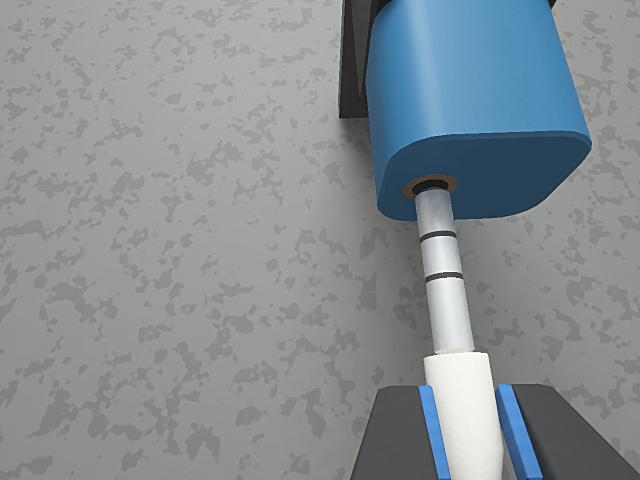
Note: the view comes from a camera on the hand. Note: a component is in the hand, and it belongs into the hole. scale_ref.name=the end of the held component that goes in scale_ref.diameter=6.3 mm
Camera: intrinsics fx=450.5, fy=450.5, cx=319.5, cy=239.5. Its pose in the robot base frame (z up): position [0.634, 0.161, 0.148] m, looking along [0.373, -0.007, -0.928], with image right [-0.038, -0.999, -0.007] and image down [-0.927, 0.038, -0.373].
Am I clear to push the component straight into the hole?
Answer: Yes. It's lined up and straight, so guide it straight in.

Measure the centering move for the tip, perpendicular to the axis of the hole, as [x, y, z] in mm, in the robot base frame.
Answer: [0.0, 0.1, -0.1]

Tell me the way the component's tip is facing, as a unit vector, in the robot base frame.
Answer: [1.00, 0.00, 0.01]

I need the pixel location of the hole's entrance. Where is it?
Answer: (430, 188)

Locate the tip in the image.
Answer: (431, 192)

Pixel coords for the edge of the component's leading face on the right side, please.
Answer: (443, 190)

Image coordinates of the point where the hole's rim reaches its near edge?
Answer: (428, 179)

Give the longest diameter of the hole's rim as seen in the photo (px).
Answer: 37

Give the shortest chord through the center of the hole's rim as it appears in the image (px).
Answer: 16

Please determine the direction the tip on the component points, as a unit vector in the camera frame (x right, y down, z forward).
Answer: [-0.04, -0.93, 0.37]

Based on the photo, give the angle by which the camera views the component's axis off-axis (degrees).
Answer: 64

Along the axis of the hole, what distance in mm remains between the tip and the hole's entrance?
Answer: 1.1 mm

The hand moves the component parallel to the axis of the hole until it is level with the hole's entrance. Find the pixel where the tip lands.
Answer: (430, 187)

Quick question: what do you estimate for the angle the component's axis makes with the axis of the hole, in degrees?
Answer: 0
